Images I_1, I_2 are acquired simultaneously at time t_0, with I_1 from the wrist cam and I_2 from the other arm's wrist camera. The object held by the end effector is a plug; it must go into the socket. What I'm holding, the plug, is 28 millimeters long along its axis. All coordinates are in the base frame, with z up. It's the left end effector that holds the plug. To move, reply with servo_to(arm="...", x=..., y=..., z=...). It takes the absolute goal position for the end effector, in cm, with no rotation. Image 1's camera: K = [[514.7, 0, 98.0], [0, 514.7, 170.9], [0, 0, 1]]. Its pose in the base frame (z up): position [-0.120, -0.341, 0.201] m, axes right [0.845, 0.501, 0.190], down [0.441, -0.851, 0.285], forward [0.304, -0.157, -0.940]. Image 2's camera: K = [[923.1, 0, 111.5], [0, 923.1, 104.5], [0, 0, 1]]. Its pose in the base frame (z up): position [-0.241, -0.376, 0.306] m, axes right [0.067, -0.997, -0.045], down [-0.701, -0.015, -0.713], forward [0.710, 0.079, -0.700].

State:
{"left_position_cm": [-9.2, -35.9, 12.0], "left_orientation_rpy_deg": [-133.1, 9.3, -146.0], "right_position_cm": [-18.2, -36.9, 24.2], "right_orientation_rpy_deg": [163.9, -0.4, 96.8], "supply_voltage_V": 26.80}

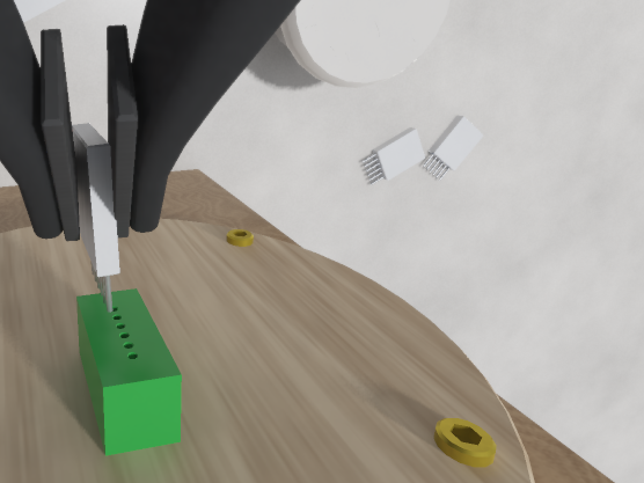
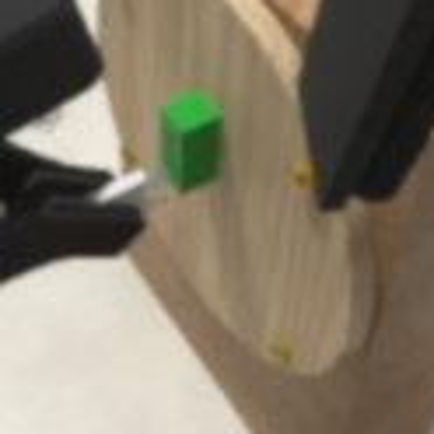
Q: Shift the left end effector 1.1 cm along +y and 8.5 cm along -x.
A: servo_to(arm="left", x=-17.7, y=-34.8, z=12.0)
